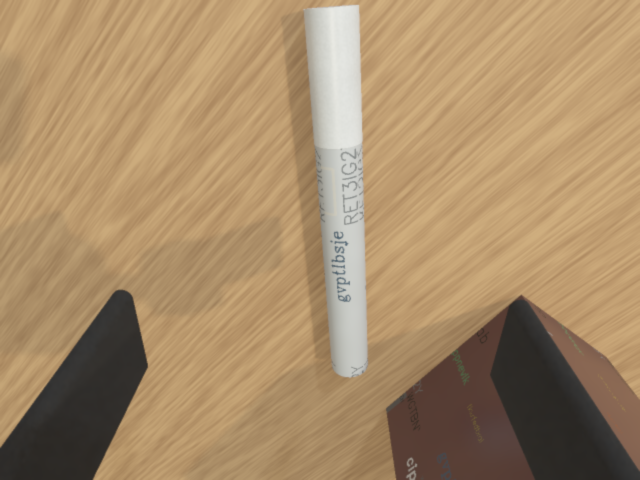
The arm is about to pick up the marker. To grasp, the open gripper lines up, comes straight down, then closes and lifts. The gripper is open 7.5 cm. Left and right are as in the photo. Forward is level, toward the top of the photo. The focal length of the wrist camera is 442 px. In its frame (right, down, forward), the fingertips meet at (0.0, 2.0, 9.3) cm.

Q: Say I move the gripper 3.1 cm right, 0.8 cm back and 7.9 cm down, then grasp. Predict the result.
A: It's held firmly, and lifts cleanly.

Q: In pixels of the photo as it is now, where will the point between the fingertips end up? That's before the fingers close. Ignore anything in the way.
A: (405, 213)

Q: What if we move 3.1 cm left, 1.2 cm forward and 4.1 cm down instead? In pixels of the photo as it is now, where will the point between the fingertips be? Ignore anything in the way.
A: (212, 202)

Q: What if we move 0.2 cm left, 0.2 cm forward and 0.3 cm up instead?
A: (307, 339)

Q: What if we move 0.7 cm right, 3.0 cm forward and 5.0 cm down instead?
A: (348, 132)
